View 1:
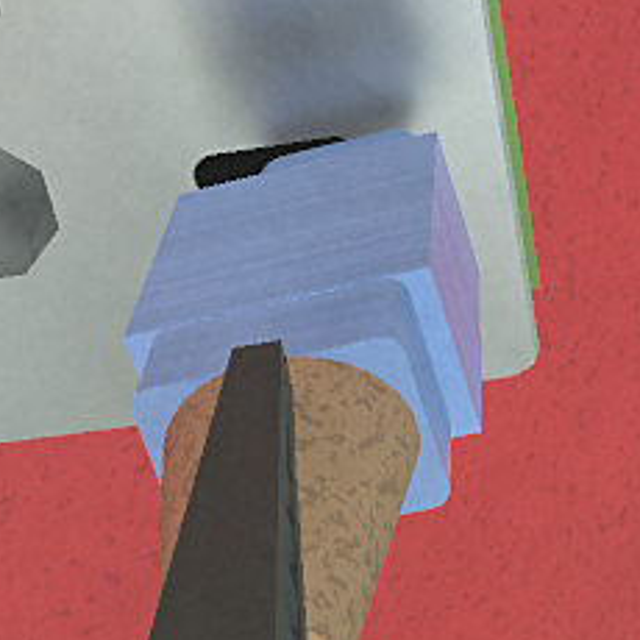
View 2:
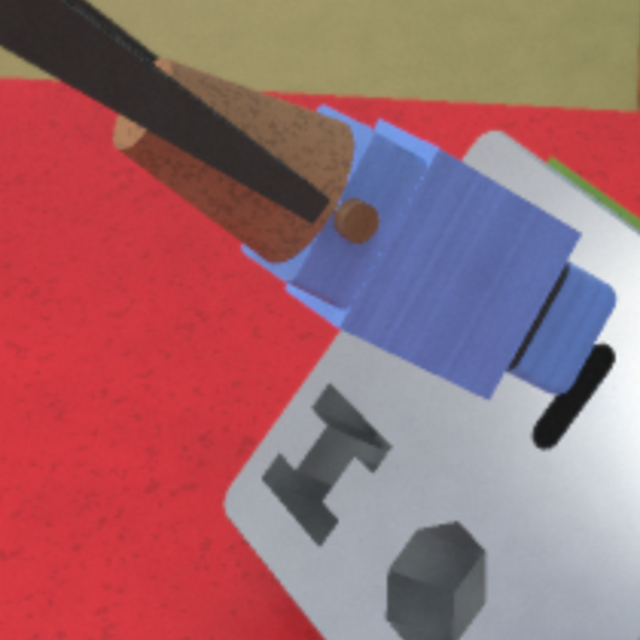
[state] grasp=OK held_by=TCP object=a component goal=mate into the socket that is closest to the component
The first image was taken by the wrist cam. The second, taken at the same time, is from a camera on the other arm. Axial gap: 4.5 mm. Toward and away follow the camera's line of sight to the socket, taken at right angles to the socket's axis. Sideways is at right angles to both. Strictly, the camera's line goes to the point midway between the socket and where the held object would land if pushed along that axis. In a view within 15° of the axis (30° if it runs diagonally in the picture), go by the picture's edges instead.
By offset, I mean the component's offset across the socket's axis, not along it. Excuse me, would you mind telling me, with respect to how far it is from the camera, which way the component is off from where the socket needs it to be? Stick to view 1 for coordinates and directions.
Too near the camera
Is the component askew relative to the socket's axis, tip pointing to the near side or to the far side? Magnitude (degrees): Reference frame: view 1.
Far side, 7 deg
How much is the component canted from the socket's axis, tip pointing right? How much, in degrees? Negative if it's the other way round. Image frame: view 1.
4
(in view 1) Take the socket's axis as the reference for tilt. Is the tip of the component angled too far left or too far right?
Too far right
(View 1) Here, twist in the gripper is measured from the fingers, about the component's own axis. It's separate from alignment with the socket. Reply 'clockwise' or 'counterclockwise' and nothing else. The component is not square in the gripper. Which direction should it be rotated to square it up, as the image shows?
clockwise
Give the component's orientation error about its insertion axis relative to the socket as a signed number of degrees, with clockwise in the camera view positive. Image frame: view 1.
-7°
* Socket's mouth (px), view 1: [276, 167]
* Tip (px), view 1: [342, 163]
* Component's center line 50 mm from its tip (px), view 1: [304, 370]
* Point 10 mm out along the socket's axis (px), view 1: [273, 209]
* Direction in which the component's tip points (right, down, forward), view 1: [0.10, -0.35, 0.93]
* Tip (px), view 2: [583, 341]
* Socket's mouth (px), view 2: [573, 396]
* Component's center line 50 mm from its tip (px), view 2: [371, 227]
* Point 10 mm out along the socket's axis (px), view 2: [540, 378]
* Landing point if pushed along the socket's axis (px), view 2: [597, 349]
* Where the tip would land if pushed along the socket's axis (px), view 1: [342, 145]
